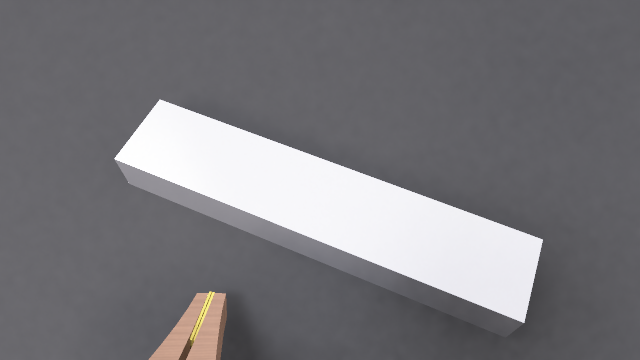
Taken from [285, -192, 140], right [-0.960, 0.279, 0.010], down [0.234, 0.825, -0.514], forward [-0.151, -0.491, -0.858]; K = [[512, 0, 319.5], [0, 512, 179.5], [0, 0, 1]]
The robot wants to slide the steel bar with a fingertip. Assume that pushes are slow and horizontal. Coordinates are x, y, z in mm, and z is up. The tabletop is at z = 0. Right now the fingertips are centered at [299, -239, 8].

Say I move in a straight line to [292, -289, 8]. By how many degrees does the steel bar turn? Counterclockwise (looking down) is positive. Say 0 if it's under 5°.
-17
